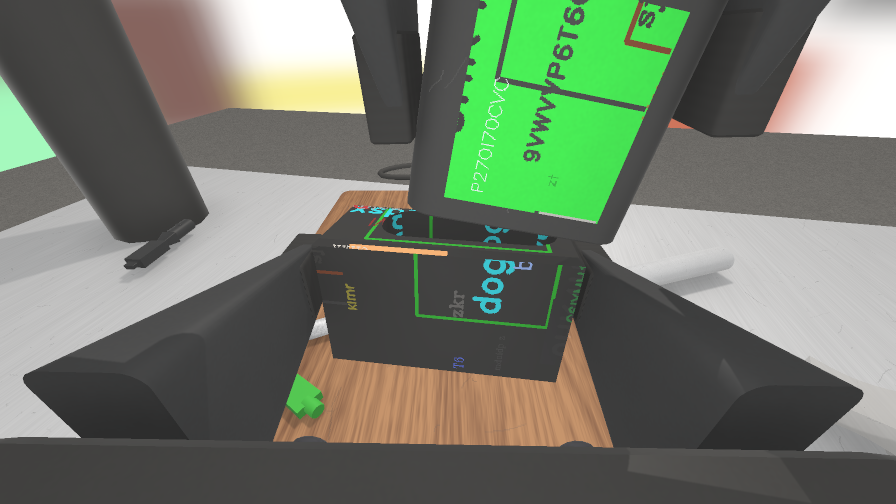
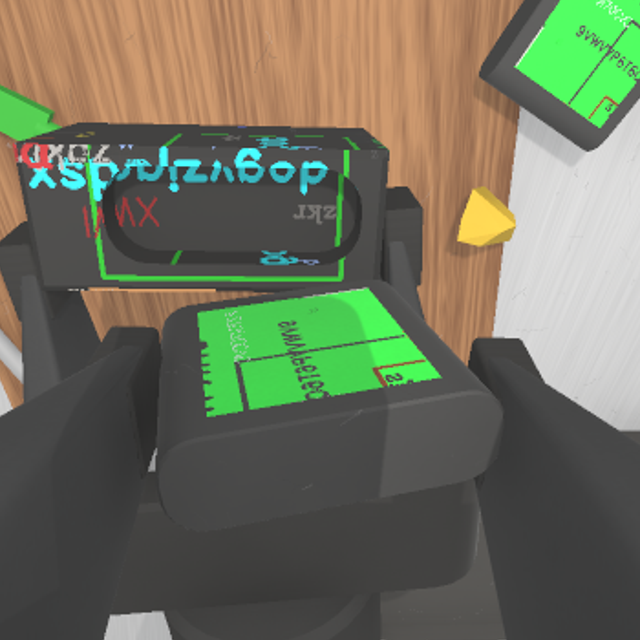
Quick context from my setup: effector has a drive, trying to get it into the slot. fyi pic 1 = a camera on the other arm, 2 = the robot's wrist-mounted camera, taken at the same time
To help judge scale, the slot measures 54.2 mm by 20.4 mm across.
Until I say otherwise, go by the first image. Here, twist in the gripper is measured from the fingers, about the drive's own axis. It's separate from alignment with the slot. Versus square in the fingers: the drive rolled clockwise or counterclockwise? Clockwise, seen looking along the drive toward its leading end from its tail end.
counterclockwise
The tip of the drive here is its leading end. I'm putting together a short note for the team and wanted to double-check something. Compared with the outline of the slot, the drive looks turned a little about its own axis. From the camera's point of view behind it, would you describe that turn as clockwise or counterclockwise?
Counterclockwise
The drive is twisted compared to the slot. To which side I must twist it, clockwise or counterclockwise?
Clockwise
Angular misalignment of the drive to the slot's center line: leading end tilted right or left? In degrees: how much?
left, 9°
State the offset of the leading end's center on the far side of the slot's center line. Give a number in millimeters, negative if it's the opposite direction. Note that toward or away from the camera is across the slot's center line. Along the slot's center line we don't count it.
-19.6
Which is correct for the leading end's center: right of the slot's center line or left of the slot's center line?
right
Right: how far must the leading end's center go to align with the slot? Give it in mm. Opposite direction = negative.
-11.1
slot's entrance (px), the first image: (468, 226)
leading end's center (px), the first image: (509, 217)
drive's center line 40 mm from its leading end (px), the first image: (568, 18)
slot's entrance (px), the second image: (233, 217)
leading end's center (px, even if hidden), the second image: (284, 327)
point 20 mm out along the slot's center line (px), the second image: (226, 243)
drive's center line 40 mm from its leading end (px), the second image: (326, 432)
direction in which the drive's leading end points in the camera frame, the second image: [-0.19, -0.46, 0.87]
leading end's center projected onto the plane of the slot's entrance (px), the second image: (283, 306)
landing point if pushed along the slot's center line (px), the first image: (504, 260)
